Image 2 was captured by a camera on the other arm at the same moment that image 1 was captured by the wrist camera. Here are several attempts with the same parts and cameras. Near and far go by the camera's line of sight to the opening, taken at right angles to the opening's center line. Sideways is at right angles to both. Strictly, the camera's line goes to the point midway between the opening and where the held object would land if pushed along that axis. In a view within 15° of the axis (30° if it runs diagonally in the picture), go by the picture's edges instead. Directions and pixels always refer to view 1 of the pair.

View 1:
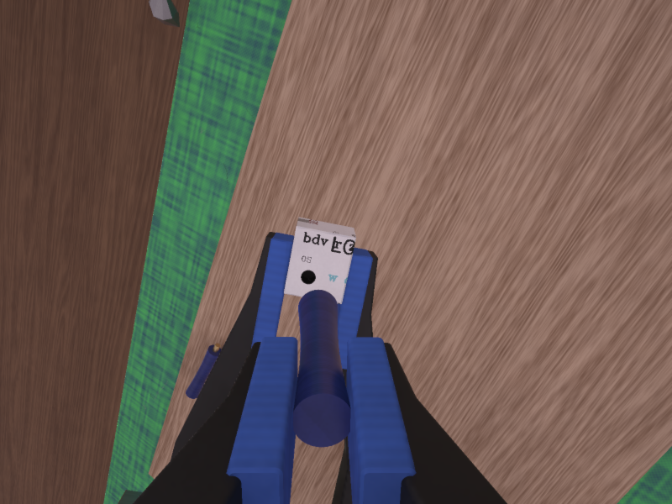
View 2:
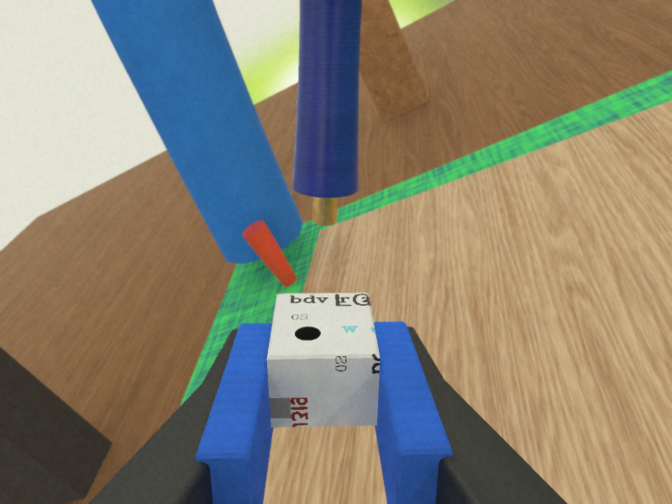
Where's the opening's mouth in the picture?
[308, 277]

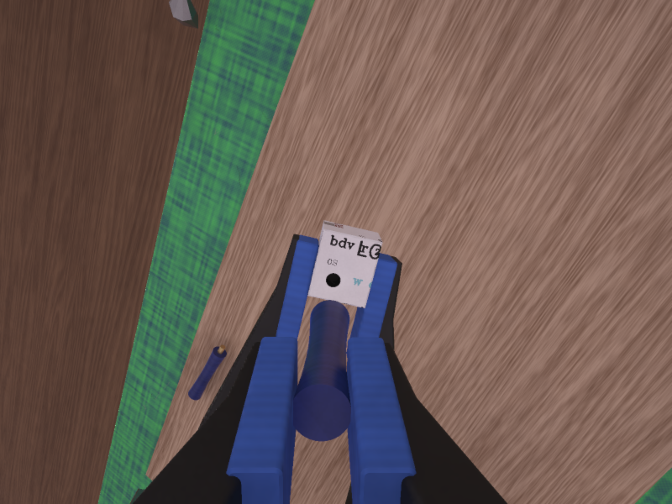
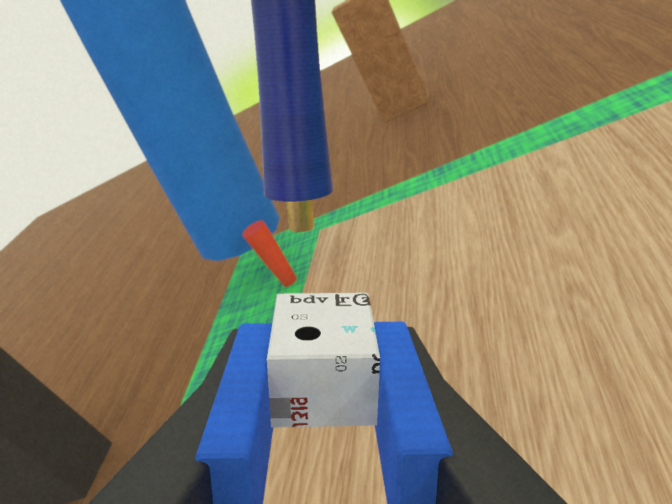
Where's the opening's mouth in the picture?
[333, 280]

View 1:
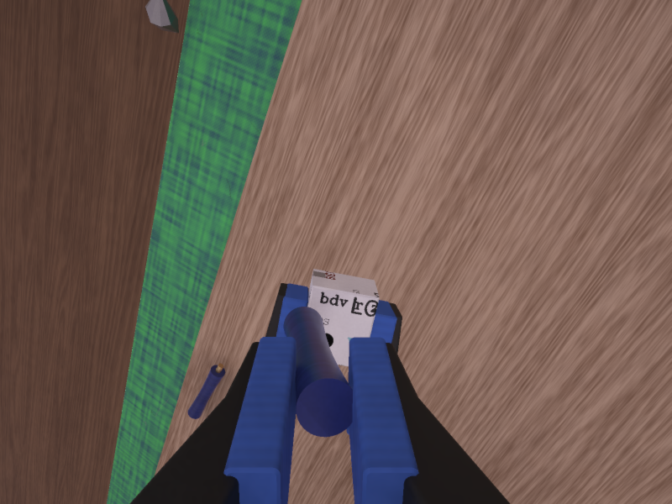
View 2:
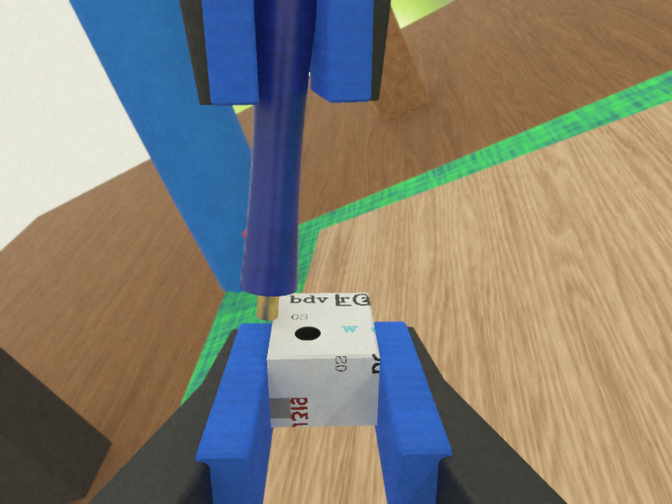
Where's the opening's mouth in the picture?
[325, 340]

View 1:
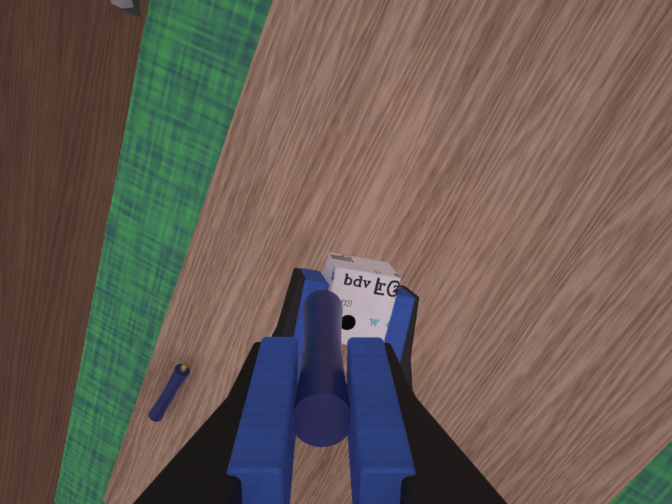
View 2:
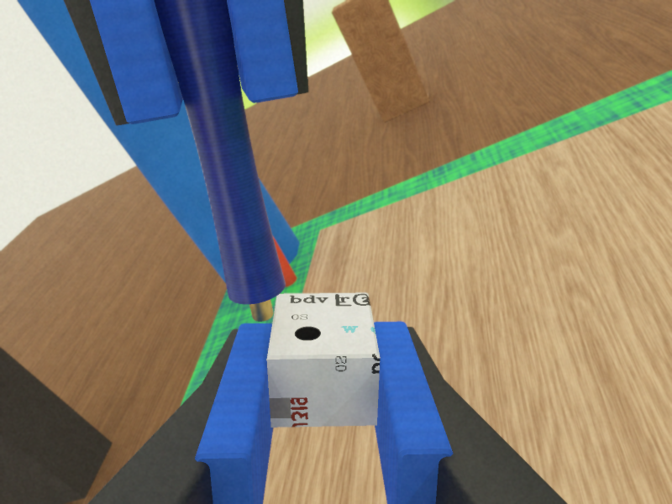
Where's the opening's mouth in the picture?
[347, 322]

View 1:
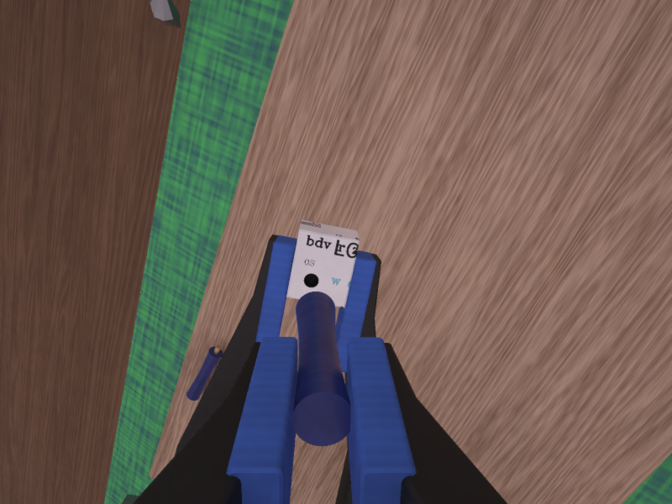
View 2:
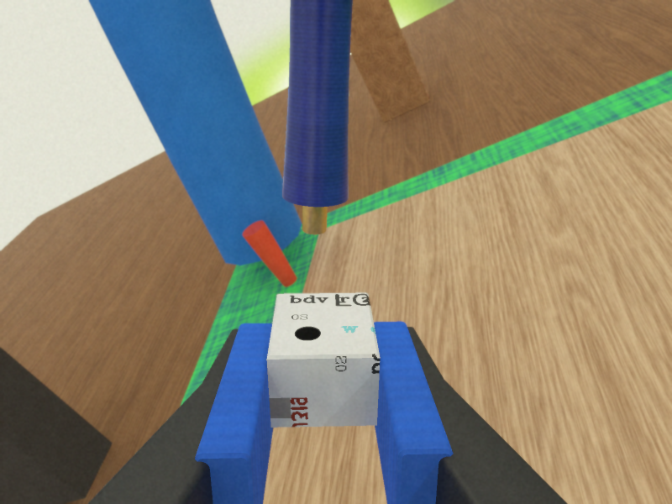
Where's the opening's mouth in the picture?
[311, 280]

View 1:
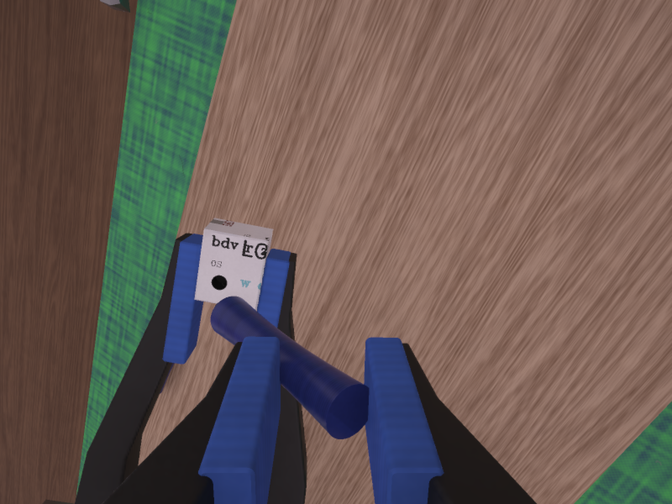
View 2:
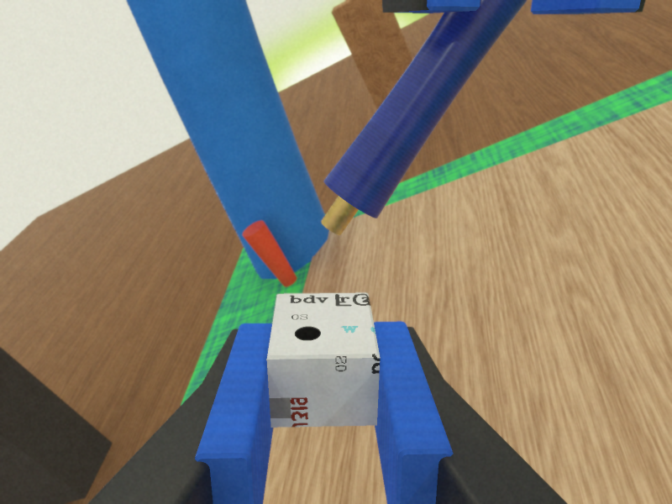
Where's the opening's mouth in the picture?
[219, 282]
